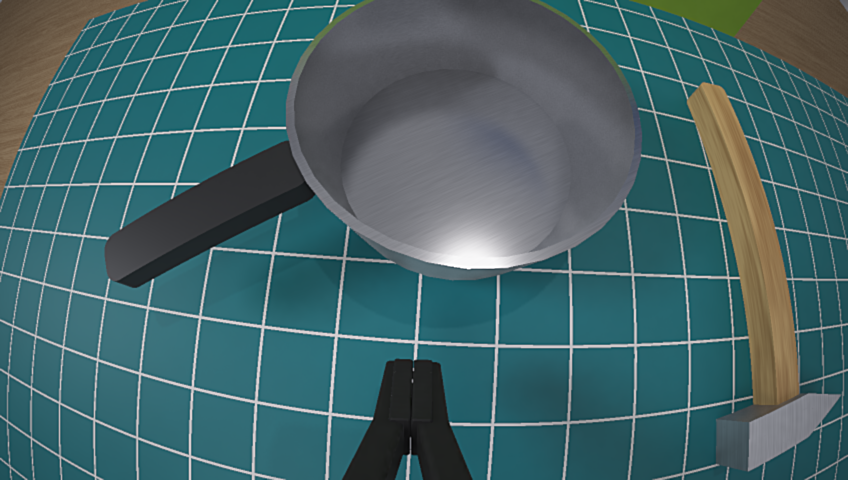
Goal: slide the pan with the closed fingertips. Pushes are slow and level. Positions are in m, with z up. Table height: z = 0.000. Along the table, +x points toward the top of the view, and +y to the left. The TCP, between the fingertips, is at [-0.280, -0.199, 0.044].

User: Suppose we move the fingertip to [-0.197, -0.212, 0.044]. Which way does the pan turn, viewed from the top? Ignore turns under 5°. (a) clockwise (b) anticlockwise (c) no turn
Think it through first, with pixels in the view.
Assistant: The push goes from [413, 379] to [447, 166].
In the view, it goes mostly up.
The center of mass is at [452, 140]. Projected to the push's height, it's at [456, 114].
The push's line passes through the center of mass.
Pushing up, through the center of mass, slides it with almost no turn.
Answer: c

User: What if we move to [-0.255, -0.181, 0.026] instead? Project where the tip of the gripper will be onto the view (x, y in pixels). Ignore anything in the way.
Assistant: [369, 315]

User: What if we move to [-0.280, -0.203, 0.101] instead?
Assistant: [429, 393]

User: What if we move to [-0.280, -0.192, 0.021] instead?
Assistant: [396, 376]

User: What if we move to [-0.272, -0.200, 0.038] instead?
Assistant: [417, 357]
